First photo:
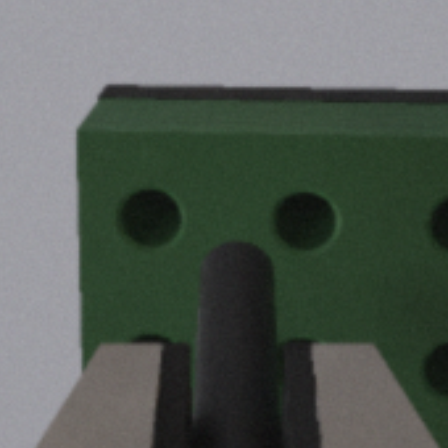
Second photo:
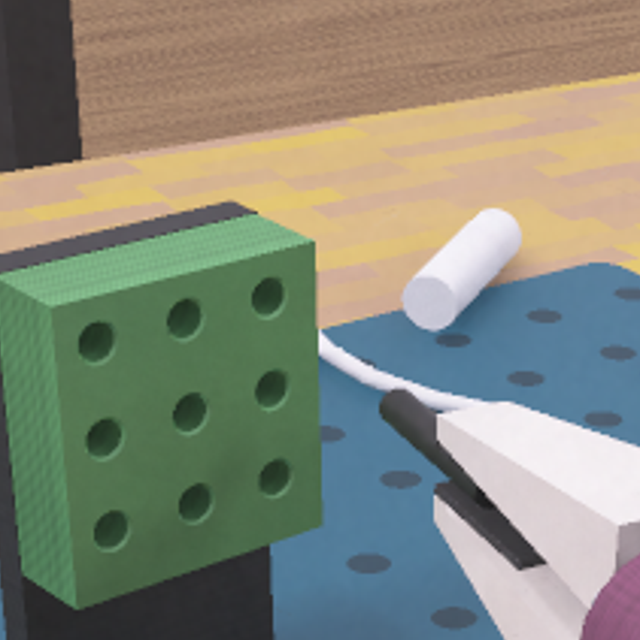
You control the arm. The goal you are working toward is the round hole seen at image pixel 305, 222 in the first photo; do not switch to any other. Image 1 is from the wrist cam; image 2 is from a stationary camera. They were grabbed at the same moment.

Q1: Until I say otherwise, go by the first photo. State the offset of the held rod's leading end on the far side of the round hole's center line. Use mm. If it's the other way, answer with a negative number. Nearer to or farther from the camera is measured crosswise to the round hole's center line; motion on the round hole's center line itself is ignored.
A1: -4.7

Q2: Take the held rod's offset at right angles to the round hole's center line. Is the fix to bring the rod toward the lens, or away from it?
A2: Away from the lens, 4.7 mm.

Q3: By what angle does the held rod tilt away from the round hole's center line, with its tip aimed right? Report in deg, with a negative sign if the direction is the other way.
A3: -4

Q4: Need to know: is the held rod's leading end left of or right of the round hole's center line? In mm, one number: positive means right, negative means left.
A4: -7.8

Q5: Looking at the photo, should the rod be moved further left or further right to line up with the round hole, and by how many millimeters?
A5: Further right, 7.8 mm

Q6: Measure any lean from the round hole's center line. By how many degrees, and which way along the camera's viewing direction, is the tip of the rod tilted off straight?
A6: 11° toward the camera
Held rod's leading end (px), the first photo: (237, 273)
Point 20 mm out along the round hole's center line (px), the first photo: (305, 272)
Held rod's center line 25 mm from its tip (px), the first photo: (237, 415)
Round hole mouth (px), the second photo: (273, 390)
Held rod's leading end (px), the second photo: (396, 405)
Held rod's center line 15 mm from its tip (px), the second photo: (430, 435)
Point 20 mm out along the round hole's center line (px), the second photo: (330, 420)
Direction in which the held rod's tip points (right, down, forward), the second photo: [-0.56, -0.51, 0.65]
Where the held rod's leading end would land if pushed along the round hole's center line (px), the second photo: (291, 352)
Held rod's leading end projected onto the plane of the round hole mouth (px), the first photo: (250, 185)
